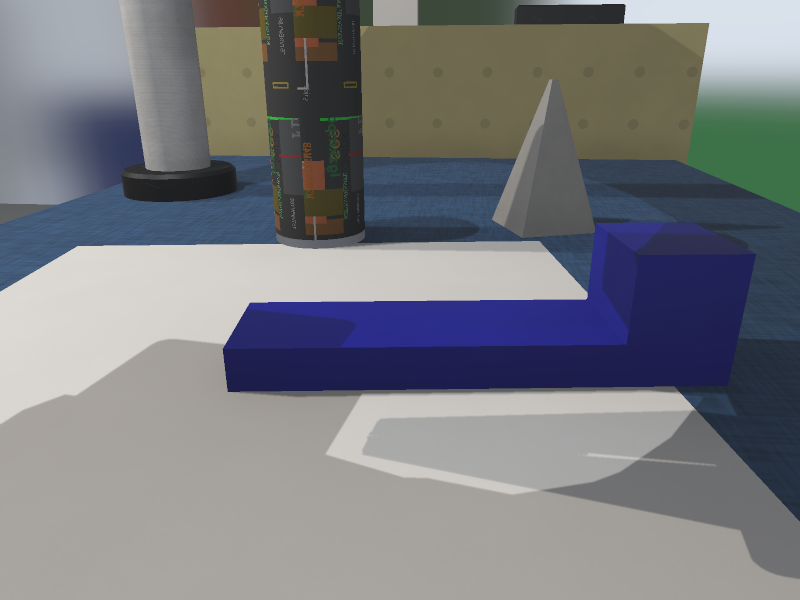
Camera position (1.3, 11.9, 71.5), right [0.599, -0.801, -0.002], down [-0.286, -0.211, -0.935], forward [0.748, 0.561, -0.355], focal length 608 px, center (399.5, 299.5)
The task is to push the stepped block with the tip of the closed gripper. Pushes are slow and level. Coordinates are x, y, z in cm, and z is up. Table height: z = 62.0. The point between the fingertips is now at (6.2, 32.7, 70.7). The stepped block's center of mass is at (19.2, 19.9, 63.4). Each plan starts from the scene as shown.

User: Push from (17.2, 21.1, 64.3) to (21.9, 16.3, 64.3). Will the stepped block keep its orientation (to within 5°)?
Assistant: Yes.

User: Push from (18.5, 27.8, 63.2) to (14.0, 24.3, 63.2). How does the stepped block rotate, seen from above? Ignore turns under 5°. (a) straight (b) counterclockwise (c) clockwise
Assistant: b
